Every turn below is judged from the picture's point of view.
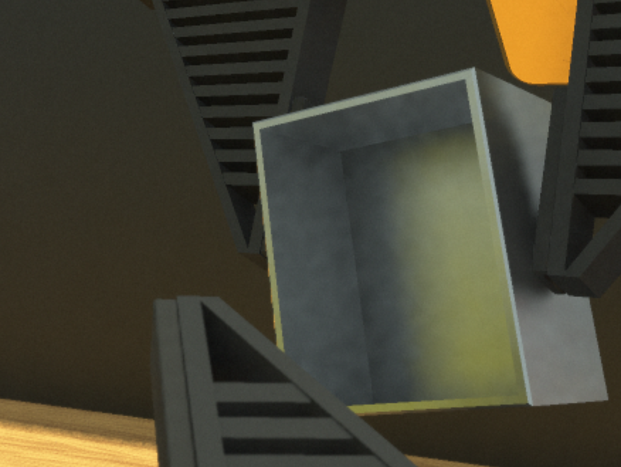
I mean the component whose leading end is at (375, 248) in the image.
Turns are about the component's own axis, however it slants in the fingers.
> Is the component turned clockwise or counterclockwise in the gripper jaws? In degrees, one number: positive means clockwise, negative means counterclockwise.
-11.4
